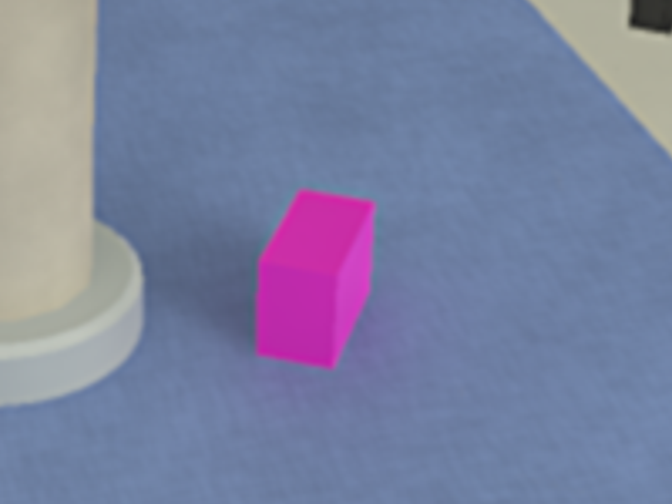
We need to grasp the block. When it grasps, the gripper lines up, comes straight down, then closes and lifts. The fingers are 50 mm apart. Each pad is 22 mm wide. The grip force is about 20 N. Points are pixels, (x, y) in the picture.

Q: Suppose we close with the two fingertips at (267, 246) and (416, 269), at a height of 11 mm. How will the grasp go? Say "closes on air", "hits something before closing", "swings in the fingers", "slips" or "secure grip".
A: secure grip
